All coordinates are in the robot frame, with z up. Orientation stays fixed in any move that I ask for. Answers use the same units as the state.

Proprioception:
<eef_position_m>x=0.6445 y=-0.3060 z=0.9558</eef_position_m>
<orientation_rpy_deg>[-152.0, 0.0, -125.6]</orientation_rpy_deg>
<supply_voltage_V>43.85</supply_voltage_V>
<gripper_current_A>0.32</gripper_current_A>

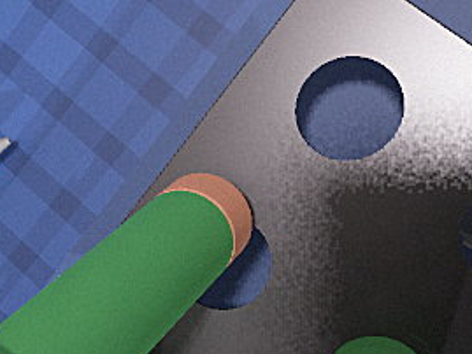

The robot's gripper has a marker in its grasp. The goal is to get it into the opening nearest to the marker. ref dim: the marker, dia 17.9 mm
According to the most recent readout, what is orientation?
[-152.0, 0.0, -125.6]
